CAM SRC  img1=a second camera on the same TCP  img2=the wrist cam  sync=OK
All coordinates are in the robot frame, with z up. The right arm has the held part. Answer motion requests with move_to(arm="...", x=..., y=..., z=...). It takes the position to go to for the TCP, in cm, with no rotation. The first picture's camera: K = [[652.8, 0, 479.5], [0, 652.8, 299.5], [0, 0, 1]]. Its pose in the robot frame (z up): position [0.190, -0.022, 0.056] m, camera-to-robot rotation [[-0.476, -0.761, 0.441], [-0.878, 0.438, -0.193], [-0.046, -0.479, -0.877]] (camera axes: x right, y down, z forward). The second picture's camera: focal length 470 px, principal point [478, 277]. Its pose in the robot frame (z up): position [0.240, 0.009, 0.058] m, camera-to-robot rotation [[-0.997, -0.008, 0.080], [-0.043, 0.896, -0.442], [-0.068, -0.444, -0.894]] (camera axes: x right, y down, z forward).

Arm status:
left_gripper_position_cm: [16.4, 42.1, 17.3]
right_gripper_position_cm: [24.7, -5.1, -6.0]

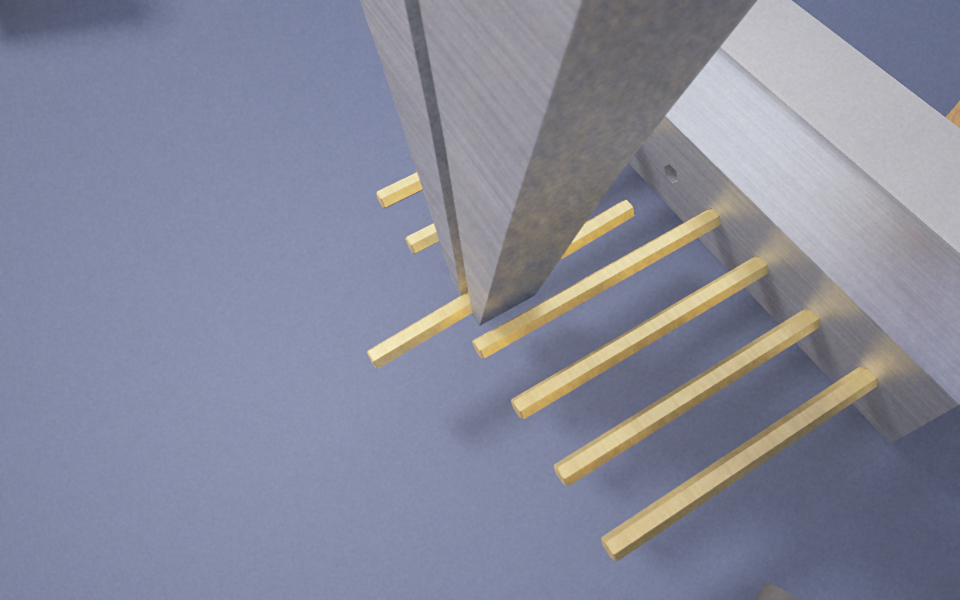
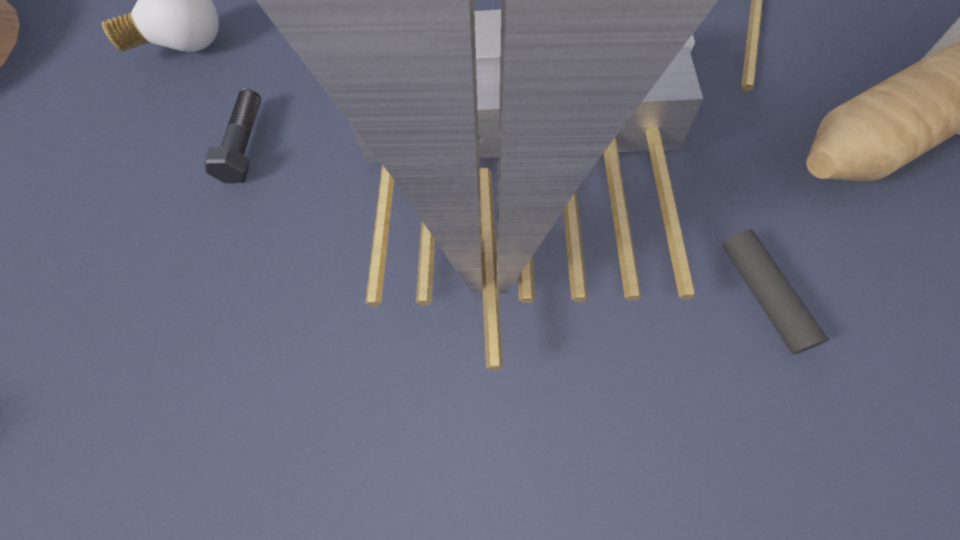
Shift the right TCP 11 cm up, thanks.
move_to(arm="right", x=24.7, y=-5.1, z=5.0)
